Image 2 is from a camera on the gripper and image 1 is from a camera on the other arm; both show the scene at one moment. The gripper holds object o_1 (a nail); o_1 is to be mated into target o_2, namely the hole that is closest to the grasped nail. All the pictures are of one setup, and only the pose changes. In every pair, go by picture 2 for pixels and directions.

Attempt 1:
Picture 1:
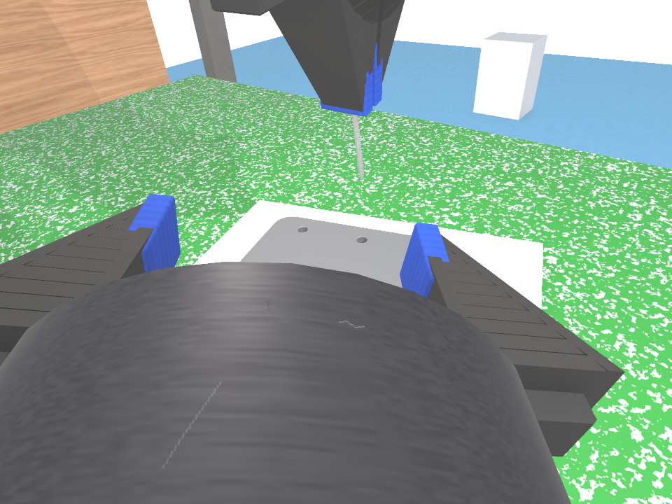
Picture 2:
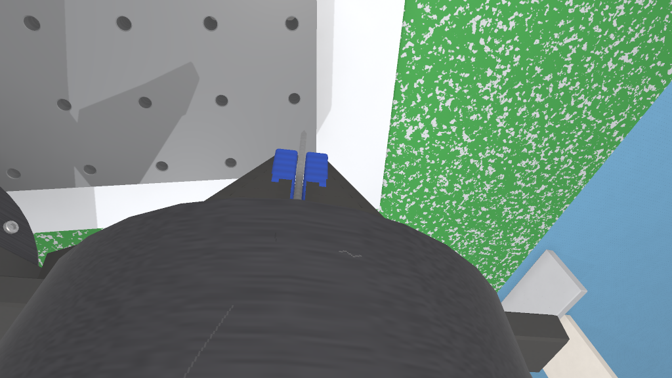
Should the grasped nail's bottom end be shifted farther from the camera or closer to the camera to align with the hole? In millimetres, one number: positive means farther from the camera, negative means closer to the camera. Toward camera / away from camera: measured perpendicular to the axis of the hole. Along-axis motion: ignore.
-0.7
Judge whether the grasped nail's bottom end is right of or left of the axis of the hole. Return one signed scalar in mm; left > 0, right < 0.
-1.6

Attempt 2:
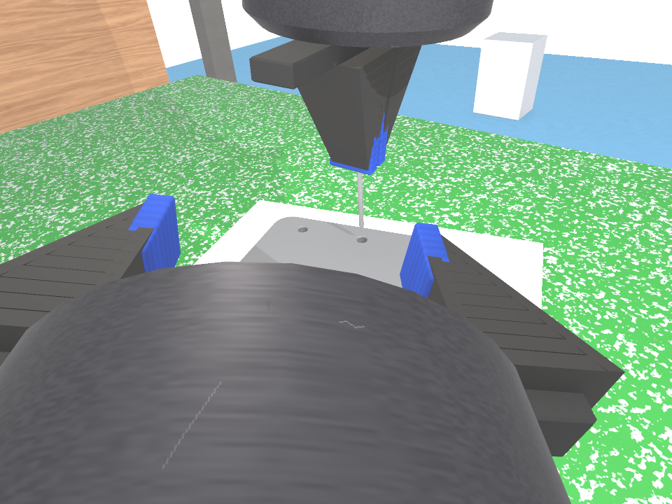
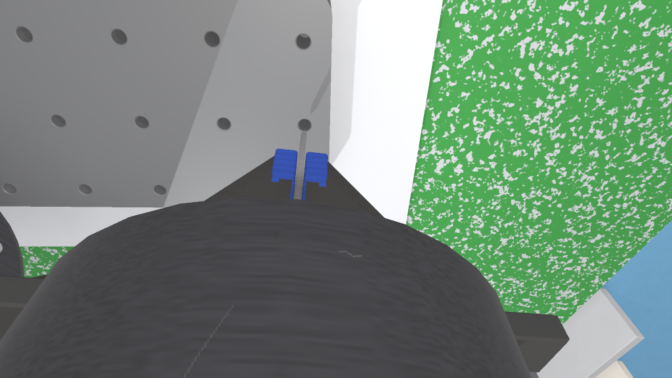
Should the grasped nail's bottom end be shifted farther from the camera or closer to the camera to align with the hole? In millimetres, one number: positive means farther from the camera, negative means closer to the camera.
0.0
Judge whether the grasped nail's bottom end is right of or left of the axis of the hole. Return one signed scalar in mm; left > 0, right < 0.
0.0

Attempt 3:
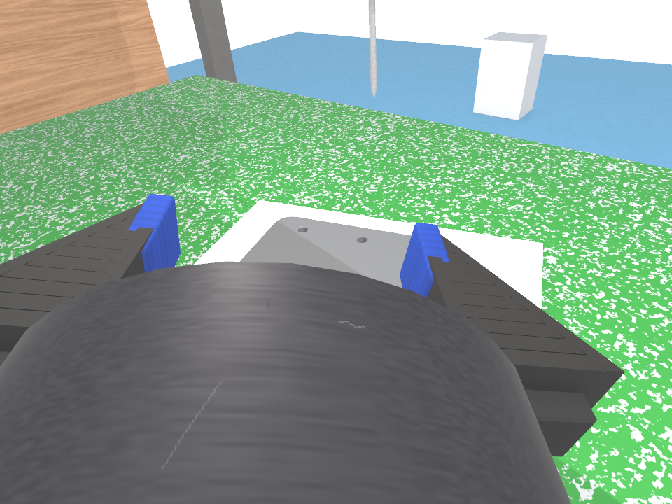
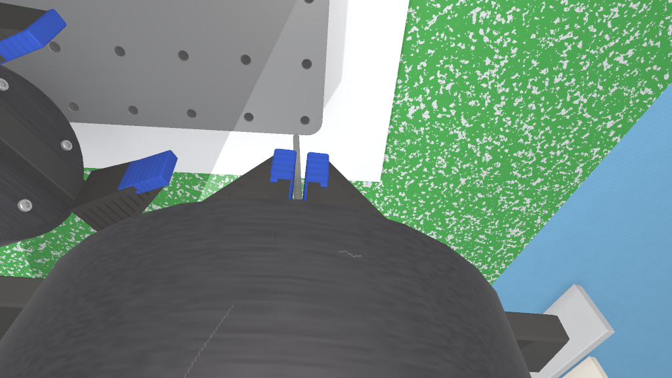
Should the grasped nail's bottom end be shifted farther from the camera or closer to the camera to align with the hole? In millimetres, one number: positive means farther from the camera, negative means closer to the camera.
-7.0
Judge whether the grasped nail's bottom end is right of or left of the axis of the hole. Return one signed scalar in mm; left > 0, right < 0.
0.6

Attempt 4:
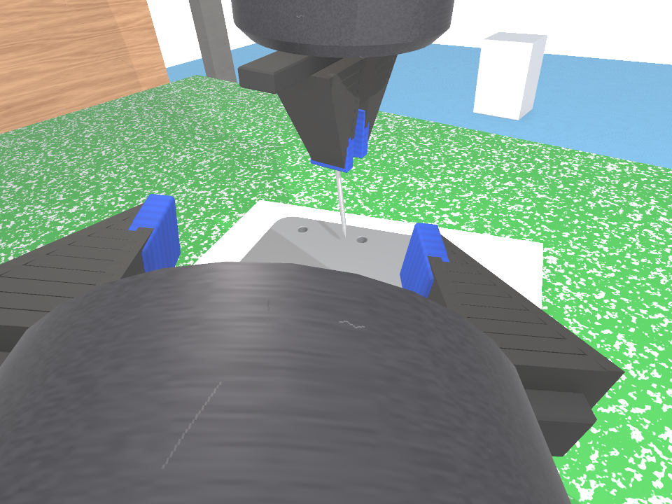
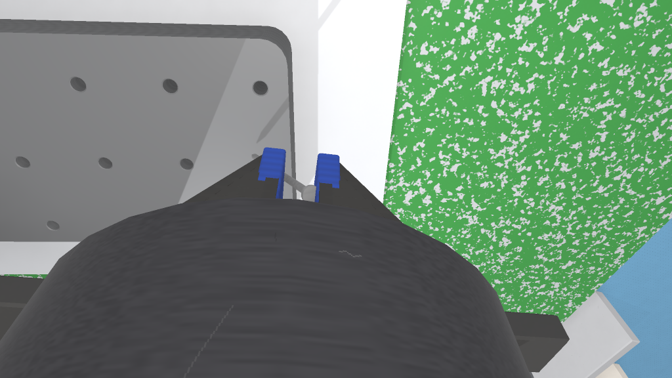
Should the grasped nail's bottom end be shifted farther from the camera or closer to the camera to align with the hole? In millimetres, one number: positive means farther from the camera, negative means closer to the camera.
4.6
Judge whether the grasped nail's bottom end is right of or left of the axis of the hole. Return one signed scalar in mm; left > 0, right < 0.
6.1

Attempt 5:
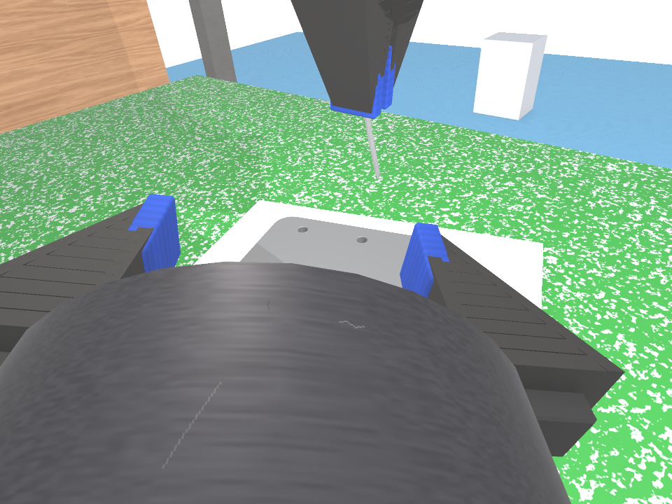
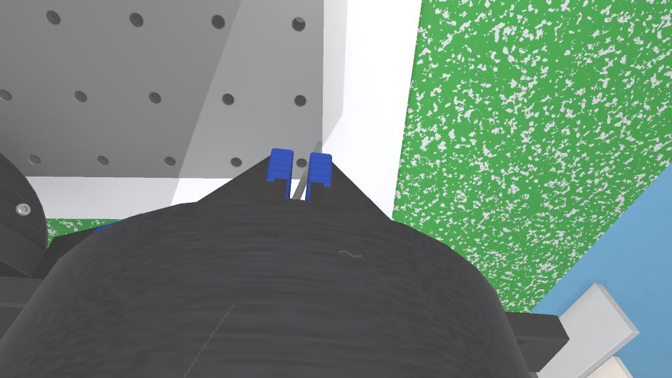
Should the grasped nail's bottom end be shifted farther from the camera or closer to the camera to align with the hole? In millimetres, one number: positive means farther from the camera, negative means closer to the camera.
-4.6
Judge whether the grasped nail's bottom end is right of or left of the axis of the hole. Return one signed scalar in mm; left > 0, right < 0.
-9.1
